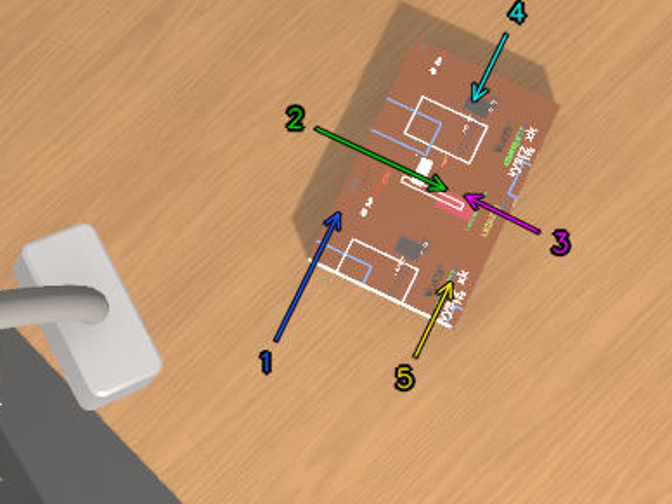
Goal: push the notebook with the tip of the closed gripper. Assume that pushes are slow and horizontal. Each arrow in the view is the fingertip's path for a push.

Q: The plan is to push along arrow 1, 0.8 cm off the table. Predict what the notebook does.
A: It slides, and turns clockwise by about 15° (seen from above).
